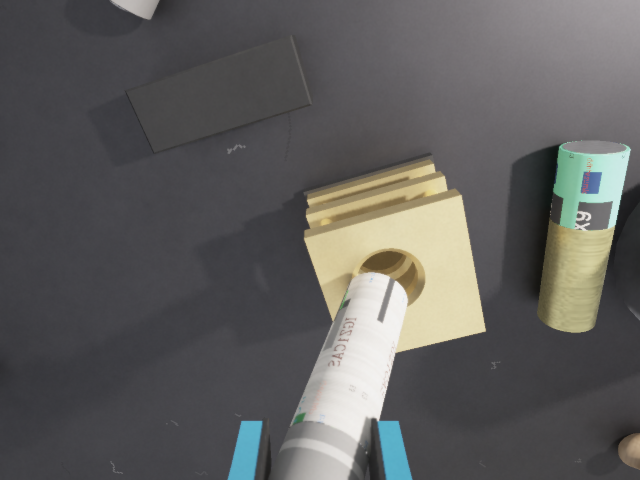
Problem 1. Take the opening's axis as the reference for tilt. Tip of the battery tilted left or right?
Right
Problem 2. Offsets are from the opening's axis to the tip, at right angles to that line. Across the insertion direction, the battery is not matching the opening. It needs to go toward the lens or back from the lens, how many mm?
Toward the lens, 1.4 mm.
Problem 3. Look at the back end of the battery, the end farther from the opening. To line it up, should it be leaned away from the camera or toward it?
Toward it
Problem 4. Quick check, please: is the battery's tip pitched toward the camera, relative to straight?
Yes
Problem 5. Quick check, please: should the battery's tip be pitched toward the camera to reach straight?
No
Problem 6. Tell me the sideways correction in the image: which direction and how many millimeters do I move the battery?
Right, 4.4 mm
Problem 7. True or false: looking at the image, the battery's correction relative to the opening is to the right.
True
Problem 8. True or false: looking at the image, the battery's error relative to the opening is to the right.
False
